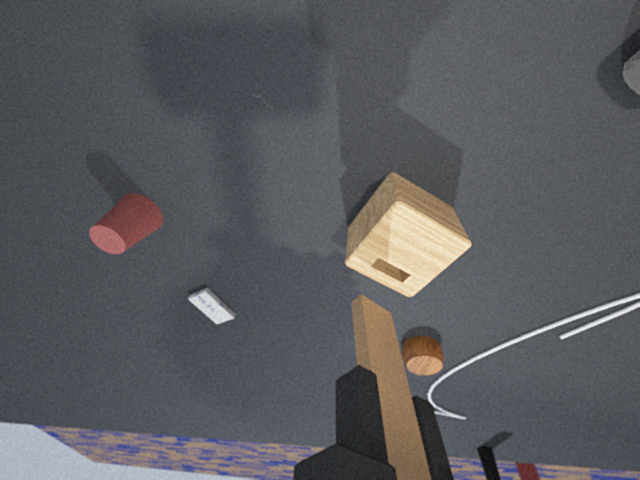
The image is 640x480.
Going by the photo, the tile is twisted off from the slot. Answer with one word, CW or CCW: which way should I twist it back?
CCW

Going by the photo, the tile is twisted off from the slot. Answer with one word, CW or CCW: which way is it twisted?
CW

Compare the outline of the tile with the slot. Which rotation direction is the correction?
Counterclockwise

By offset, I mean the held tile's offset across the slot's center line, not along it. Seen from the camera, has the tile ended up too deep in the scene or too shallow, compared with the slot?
Too deep

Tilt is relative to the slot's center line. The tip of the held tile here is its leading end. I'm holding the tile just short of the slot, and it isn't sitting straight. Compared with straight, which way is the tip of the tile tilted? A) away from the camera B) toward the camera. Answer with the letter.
A

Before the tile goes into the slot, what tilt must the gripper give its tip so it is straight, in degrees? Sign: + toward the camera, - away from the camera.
+2°

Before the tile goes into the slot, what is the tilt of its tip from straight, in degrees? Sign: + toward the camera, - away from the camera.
-2°

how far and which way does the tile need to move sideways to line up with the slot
10.1 mm right

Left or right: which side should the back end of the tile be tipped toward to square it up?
Left
